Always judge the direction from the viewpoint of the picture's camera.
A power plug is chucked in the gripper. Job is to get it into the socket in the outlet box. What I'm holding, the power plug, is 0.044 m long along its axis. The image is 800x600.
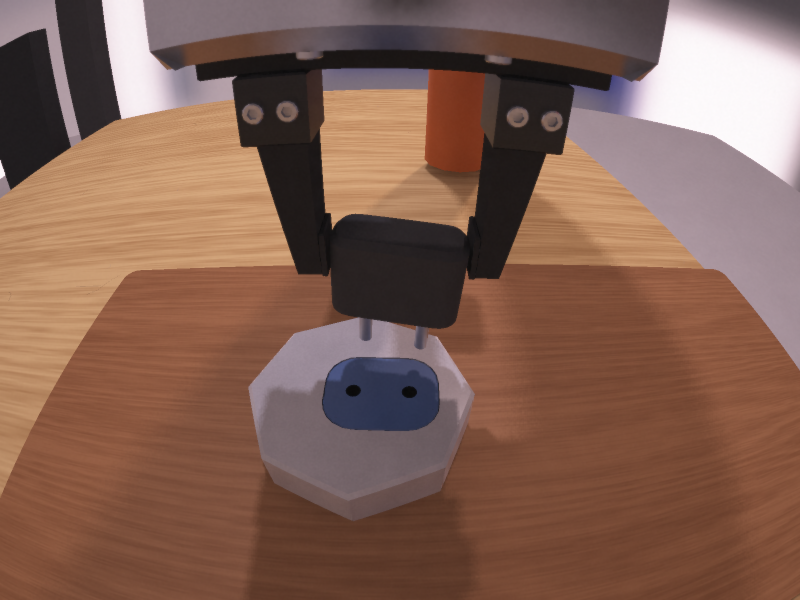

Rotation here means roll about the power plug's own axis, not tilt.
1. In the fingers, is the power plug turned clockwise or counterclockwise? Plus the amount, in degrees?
8° clockwise
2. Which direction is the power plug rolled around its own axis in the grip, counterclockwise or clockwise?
Clockwise
